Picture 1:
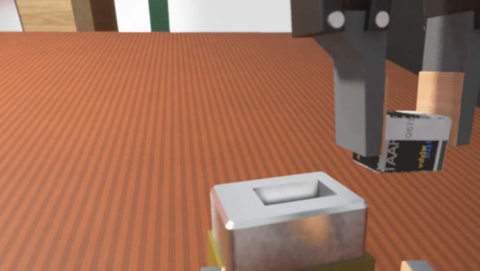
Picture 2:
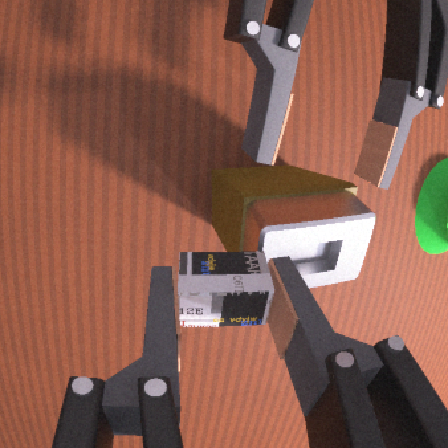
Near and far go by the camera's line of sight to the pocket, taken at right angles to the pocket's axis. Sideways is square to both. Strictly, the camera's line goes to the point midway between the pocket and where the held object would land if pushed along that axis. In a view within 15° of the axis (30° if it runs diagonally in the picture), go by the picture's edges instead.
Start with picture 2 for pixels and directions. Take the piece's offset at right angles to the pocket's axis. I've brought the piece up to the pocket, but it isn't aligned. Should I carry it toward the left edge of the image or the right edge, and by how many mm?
The right edge, 31 mm
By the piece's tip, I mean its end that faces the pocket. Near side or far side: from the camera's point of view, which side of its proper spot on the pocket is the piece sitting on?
Near side
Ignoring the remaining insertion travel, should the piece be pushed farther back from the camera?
Yes.
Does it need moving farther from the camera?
Yes.
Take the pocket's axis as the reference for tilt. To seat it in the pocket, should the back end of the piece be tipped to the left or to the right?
right
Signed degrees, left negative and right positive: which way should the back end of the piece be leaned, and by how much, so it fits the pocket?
+5.6°
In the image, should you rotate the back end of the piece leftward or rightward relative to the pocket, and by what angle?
Rightward, 5.6°
